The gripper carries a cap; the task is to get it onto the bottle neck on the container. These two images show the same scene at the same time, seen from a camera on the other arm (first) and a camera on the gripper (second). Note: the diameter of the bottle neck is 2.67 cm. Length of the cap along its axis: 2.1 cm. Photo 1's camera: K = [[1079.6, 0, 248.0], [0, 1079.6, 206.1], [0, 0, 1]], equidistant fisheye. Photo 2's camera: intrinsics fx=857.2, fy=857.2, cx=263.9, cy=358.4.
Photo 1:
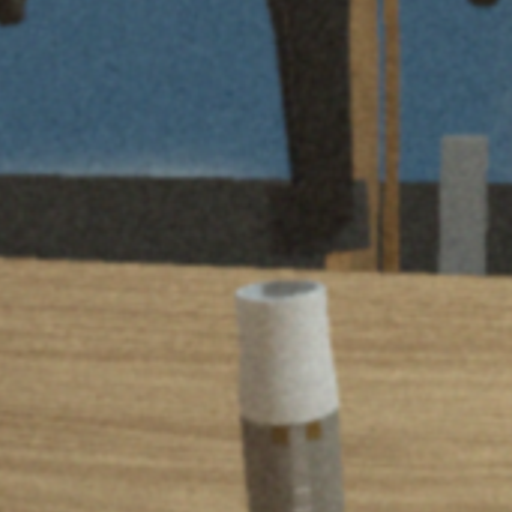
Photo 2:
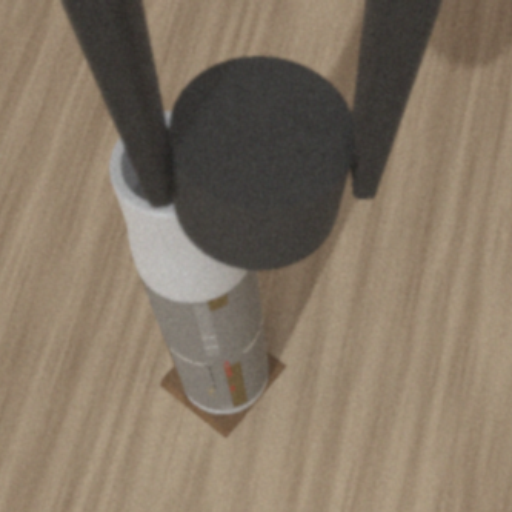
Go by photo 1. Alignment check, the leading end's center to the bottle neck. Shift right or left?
left
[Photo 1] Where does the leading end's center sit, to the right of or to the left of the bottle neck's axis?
right
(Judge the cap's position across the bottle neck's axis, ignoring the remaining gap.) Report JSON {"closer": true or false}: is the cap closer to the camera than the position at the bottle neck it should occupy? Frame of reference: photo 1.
{"closer": false}
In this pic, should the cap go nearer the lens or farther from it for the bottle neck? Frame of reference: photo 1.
Nearer
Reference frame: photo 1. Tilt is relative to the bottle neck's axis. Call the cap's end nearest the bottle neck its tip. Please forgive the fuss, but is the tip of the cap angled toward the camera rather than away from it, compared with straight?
Yes
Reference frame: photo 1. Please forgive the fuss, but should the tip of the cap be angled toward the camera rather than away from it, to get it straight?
No
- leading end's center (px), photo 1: (320, 250)
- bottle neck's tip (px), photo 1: (279, 289)
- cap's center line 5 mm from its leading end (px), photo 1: (319, 234)
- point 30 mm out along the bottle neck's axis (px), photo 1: (271, 188)
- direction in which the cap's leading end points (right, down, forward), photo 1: [0.08, 1.00, 0.03]
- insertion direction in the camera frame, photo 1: [0.08, 0.99, 0.14]
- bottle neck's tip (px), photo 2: (172, 160)
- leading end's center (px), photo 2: (256, 198)
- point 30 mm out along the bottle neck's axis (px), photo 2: (147, 59)
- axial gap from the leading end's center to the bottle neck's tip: 7.0 mm
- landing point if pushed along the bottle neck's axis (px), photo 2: (258, 217)
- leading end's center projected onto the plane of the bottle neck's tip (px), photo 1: (321, 272)
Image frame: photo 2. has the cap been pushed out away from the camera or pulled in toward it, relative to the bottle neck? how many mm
pulled in toward the camera, 17.1 mm
